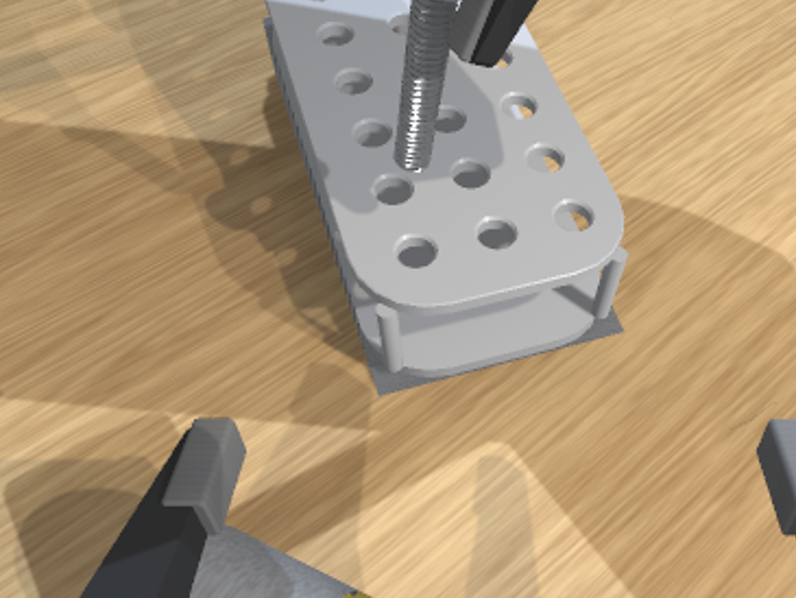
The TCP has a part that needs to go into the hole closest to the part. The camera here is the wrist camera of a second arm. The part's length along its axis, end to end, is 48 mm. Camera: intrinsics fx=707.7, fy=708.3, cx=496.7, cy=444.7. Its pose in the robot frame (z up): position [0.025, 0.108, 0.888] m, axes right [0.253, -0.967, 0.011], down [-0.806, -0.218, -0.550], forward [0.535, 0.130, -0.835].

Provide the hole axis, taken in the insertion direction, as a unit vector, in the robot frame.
[0.12, 0.08, -0.99]
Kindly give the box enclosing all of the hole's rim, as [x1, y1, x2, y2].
[396, 235, 434, 265]
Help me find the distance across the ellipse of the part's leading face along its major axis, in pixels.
36 px
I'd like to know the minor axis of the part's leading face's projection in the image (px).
26 px
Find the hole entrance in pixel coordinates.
[415, 250]
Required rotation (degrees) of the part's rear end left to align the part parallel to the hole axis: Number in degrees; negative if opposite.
+9.1
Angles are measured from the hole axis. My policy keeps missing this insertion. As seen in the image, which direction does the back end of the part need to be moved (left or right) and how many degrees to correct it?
Left, 9.1 degrees
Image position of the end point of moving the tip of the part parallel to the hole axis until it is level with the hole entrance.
[416, 235]
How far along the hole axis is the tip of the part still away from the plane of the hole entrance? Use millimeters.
23 mm
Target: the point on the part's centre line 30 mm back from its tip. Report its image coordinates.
[430, 28]
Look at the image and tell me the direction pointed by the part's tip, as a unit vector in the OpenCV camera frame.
[-0.22, 0.41, 0.88]
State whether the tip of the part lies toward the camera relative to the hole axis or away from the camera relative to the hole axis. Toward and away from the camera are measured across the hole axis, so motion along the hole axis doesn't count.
Away
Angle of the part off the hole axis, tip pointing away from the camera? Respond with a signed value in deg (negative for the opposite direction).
+1.3
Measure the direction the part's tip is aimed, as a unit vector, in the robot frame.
[0.08, 0.24, -0.97]
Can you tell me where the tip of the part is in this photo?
[411, 159]
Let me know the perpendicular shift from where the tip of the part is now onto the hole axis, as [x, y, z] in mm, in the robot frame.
[-4.5, -1.1, -0.6]
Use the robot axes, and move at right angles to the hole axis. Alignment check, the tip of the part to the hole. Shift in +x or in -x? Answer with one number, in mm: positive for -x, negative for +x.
+4
